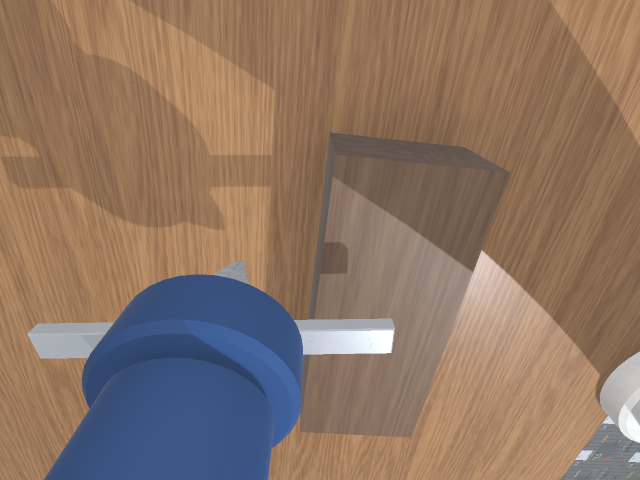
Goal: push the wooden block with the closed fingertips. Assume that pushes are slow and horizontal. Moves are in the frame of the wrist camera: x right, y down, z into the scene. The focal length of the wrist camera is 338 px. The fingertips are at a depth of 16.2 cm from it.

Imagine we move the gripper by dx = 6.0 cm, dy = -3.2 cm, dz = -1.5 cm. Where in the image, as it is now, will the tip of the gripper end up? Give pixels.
(371, 197)

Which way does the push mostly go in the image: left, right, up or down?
right

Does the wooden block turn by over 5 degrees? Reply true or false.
true
